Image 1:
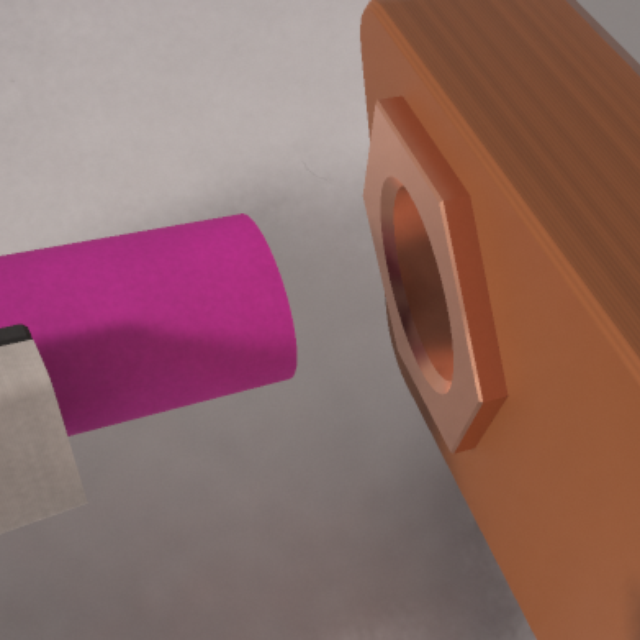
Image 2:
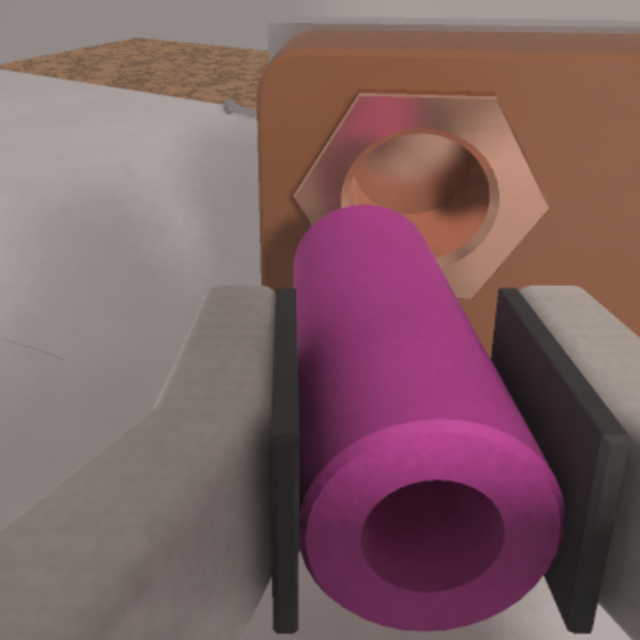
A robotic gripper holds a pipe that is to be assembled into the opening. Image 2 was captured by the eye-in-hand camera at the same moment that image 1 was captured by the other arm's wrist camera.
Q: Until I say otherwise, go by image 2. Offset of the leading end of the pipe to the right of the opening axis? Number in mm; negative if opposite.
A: -11.0
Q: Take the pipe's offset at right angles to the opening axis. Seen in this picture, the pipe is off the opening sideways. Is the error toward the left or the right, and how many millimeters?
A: Toward the left, 11.0 mm
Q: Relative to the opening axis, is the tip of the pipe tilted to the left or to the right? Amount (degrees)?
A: left, 8 deg
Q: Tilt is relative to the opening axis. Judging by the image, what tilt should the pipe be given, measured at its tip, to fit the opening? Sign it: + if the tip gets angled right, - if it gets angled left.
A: 8°
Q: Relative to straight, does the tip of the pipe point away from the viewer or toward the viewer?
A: away
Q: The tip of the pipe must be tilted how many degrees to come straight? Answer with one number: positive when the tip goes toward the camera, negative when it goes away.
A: +4°
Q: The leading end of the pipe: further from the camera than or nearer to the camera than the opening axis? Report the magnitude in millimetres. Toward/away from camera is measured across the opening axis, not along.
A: further, 3.2 mm
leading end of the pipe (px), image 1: x=264, y=298
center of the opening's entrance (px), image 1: x=415, y=288
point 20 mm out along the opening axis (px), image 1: x=268, y=320
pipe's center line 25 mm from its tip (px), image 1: x=73, y=339
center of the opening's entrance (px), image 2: x=418, y=202
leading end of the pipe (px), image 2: x=362, y=269
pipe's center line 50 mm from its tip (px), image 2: x=426, y=514
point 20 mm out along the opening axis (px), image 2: x=428, y=253
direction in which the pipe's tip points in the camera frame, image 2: [0.00, -0.29, 0.96]
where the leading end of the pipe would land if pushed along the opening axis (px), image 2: x=363, y=220
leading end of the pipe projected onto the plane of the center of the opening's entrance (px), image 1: x=393, y=271
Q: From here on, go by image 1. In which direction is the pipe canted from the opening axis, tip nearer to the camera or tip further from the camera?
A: further
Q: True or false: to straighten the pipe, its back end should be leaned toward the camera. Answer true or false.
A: false
